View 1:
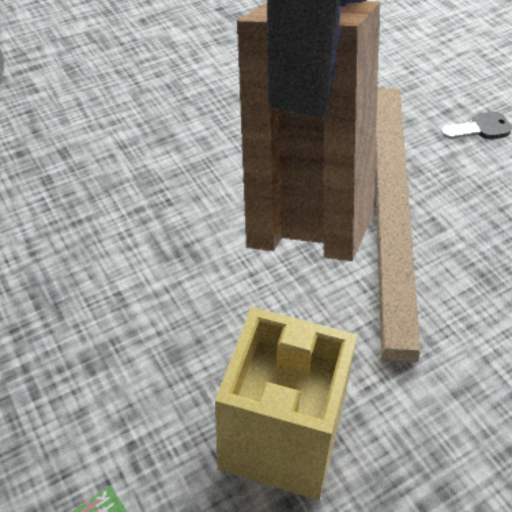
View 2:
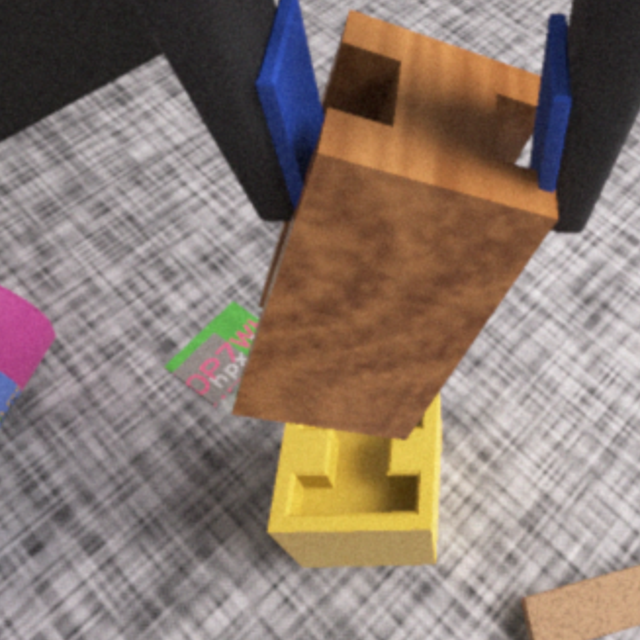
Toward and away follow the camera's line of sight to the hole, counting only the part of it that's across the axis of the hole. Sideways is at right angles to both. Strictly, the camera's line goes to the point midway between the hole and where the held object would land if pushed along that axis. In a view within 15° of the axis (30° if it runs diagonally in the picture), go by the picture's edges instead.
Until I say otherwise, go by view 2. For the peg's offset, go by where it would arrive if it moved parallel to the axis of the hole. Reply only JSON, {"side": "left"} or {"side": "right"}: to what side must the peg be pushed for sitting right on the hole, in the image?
{"side": "left"}
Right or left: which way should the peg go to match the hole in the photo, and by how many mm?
Left, 1 mm
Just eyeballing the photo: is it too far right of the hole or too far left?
It's too far right.
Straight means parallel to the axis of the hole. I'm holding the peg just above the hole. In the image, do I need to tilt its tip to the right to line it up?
Yes
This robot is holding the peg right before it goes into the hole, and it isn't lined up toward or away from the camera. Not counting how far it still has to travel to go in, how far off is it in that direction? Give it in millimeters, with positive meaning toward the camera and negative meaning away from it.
+4 mm
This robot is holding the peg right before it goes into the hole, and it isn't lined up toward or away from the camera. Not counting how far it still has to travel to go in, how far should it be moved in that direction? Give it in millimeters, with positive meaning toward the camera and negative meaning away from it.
-4 mm
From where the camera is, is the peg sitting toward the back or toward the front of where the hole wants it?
front
